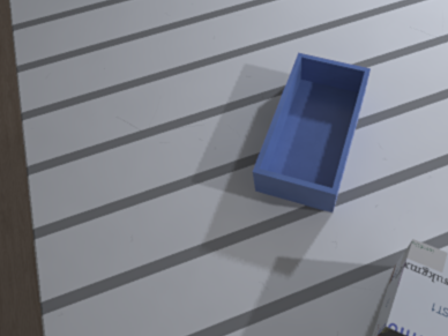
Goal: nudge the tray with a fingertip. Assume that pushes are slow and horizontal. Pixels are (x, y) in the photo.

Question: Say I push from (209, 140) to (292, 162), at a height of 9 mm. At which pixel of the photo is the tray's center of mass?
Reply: (314, 131)

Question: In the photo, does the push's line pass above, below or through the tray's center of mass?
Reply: Below it

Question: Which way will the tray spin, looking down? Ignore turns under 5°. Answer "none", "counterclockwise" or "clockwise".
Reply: counterclockwise
